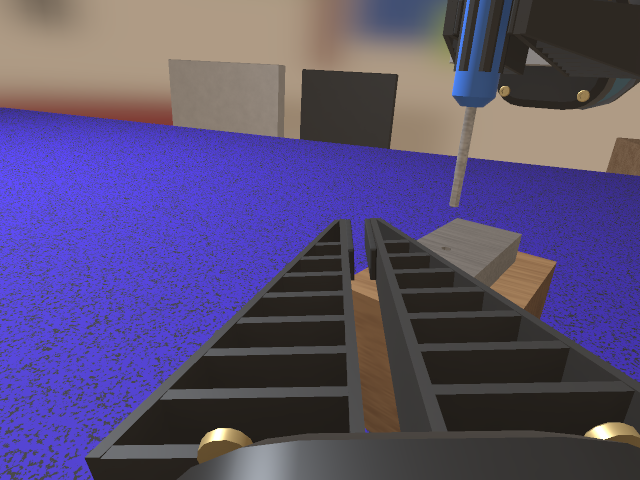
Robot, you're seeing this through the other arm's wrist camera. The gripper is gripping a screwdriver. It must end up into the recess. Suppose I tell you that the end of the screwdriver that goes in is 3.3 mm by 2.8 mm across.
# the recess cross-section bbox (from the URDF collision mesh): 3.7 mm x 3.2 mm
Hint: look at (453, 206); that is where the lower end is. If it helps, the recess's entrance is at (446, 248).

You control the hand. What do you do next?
It's lined up and straight, so guide it straight in.
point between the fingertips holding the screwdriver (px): (484, 16)
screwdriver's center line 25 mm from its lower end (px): (467, 131)
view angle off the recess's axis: 69°
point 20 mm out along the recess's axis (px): (456, 194)
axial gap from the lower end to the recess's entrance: 15.7 mm
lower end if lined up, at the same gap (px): (454, 206)
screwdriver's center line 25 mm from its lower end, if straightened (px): (467, 131)
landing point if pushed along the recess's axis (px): (446, 248)
